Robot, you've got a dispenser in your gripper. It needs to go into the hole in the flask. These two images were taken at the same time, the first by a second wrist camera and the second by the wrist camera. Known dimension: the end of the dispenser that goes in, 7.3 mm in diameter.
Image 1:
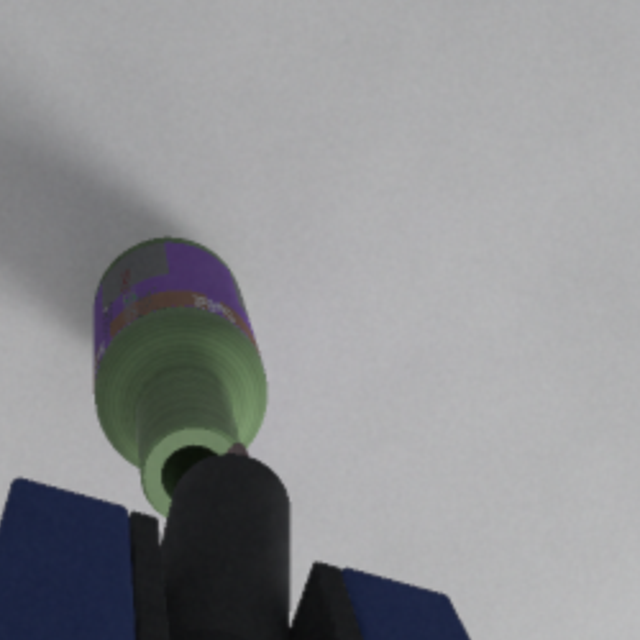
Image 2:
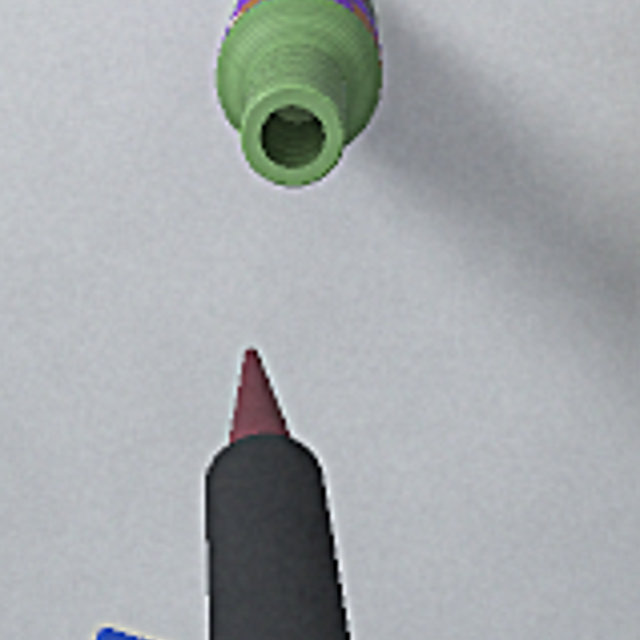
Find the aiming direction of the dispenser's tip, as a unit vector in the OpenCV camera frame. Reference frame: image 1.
[0.07, -0.28, 0.96]

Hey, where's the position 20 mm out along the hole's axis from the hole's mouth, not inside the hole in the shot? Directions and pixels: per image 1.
[203, 538]

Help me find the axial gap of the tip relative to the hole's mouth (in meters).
0.033 m

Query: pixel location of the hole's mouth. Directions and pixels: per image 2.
[292, 137]

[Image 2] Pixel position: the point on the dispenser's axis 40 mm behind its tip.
[275, 597]

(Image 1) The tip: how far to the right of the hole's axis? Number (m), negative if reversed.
0.005

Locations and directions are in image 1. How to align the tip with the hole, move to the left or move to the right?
left

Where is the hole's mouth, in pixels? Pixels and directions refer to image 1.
[193, 476]

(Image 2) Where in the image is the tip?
[251, 354]

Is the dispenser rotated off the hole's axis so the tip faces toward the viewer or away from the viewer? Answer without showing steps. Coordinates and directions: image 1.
away

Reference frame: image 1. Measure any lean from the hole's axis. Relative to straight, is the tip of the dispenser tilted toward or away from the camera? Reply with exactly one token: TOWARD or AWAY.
AWAY

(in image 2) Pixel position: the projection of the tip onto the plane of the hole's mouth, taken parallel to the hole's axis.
[265, 250]

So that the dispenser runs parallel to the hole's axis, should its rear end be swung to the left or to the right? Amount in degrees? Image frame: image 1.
right, 5°

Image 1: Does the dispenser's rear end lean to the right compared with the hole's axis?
no

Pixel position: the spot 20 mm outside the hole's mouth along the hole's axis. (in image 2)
[287, 184]

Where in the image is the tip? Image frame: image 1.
[238, 449]

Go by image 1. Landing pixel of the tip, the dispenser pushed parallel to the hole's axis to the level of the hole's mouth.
[217, 357]

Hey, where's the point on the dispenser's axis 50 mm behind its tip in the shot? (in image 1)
[218, 603]

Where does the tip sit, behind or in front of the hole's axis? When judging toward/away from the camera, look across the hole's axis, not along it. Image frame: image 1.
in front

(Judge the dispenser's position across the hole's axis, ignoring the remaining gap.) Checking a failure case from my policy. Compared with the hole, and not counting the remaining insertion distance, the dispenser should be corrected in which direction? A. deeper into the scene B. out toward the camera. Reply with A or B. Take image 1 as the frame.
A

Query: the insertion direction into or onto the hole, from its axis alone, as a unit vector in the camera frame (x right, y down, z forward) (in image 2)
[0.00, -0.32, 0.95]

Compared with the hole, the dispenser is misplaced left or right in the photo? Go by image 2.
Left

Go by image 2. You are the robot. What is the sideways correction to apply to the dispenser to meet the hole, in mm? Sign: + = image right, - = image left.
+2 mm
